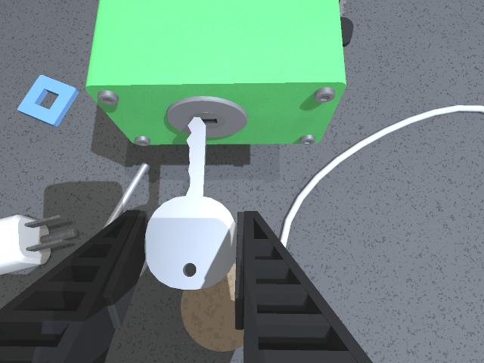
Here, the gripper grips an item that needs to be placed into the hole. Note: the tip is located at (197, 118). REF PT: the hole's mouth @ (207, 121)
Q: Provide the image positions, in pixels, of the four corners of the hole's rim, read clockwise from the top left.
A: (196, 118), (216, 118), (217, 123), (198, 123)

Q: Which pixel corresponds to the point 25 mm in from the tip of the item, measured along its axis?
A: (194, 192)

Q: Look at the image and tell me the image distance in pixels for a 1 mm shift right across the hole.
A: 3.0

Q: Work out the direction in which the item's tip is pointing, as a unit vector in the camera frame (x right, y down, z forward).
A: [0.01, -0.98, 0.22]

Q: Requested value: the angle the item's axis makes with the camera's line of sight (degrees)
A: 67

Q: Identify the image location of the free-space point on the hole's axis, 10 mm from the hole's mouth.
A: (206, 148)

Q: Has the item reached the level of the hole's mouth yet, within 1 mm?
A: yes

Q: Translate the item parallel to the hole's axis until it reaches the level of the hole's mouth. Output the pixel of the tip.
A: (197, 118)

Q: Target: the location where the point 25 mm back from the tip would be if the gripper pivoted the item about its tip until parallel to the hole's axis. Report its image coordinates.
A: (193, 191)

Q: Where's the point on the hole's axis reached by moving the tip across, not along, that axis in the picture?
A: (207, 121)

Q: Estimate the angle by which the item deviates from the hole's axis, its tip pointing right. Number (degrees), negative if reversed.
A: 0

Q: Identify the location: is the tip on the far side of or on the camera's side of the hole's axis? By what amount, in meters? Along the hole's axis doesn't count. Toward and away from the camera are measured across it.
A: 0.0017 m to the camera's side

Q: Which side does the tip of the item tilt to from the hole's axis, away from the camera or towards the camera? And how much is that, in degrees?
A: 4° towards

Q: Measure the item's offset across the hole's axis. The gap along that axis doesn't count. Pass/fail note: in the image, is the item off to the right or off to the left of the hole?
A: Off to the left

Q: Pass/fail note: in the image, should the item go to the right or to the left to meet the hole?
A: To the right
